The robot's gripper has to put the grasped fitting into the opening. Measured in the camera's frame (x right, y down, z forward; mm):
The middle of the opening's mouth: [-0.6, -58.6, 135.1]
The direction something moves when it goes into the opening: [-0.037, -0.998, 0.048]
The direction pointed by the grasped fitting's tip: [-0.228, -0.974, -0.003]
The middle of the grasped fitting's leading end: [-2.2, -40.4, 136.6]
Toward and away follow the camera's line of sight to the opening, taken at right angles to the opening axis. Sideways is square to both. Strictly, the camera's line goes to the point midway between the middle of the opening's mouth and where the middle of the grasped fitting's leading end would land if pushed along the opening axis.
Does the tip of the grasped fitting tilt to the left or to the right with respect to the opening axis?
left

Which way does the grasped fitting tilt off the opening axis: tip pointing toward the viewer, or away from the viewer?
toward

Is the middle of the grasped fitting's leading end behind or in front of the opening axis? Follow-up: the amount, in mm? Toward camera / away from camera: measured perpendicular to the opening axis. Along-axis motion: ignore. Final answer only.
behind, 2 mm

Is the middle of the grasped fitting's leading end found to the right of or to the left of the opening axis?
left
